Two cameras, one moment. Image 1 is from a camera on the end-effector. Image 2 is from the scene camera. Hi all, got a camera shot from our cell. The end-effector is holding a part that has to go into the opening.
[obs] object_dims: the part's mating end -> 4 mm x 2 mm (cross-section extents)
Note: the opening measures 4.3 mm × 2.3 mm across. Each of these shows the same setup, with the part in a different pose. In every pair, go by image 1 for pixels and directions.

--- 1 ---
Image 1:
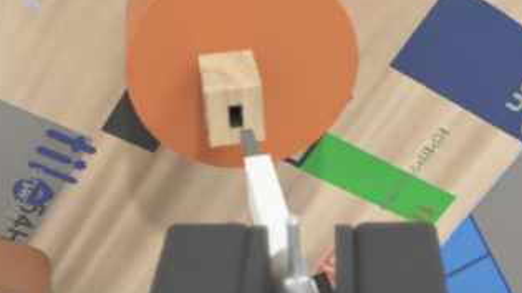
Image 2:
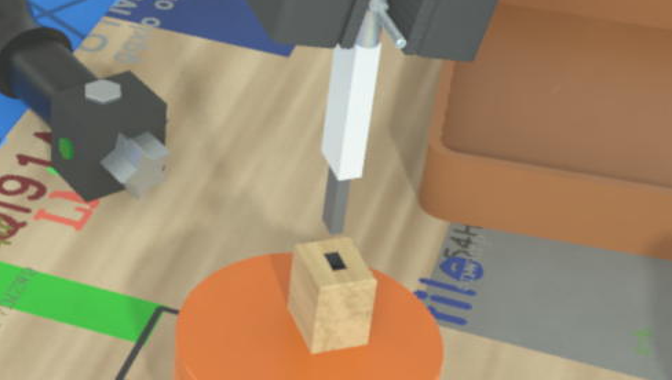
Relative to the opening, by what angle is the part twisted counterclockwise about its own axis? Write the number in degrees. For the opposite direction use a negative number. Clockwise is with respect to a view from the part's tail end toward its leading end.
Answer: 0

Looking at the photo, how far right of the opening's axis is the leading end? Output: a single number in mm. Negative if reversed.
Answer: 1.0

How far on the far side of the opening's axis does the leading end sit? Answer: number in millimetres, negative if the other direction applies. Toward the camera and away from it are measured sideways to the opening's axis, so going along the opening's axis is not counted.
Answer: 0.7

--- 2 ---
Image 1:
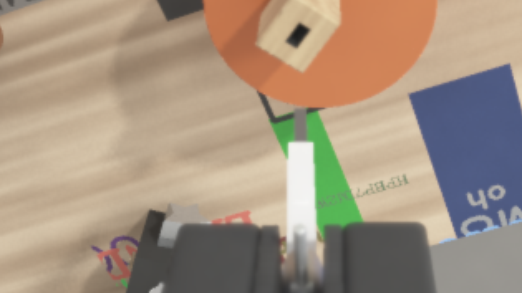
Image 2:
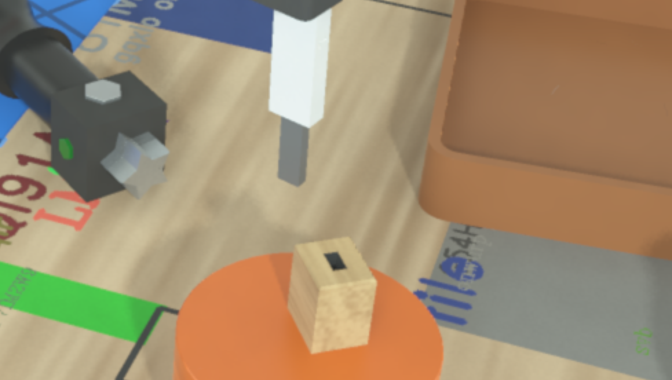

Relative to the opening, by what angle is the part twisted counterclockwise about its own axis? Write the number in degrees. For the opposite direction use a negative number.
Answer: 36

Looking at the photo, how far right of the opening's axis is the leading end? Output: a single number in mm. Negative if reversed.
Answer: 1.1

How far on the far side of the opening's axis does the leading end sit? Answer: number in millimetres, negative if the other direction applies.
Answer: 9.3

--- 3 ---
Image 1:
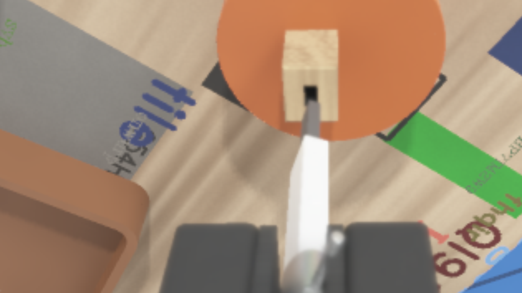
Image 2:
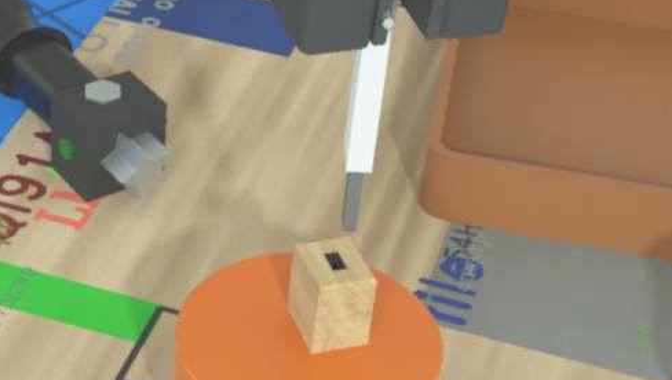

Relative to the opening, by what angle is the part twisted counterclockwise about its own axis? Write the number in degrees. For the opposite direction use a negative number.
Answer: -19

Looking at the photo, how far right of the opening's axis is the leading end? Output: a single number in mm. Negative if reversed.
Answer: 0.2

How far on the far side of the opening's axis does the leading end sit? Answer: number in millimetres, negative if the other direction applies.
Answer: -3.8

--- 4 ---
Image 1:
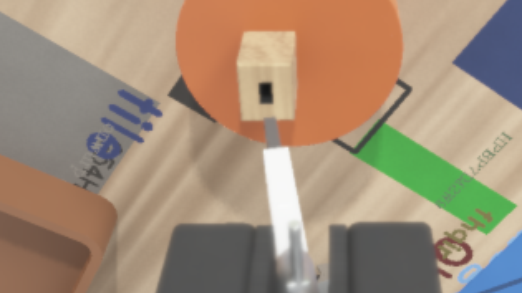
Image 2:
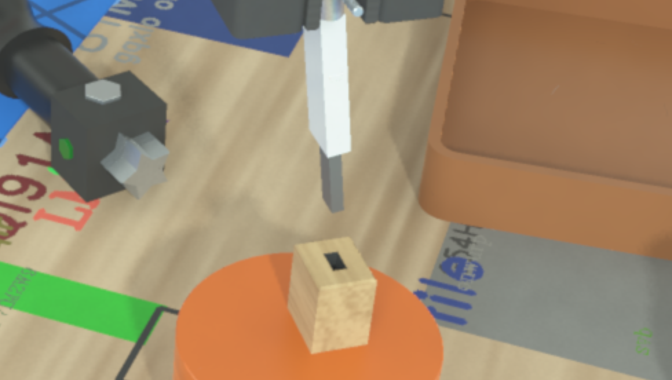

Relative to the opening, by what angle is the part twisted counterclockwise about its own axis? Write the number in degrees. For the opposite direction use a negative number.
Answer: 1

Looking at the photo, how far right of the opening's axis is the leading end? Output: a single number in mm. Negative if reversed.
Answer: 1.6

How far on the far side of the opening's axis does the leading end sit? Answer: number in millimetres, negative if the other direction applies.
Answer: -0.3

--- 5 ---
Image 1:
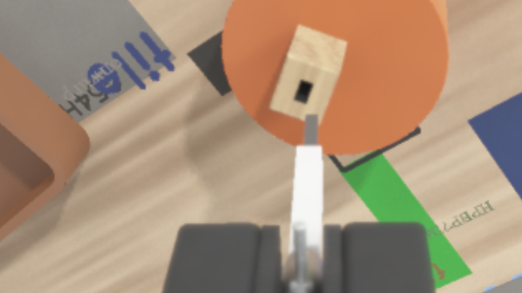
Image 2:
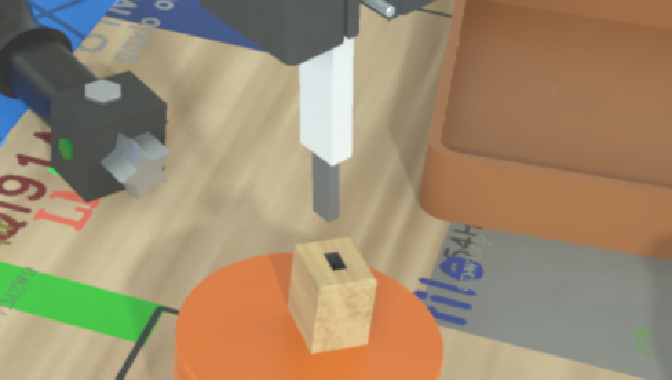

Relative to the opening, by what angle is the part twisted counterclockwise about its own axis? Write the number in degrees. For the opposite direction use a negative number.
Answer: 19

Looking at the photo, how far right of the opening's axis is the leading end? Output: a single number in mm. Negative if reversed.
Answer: 2.8
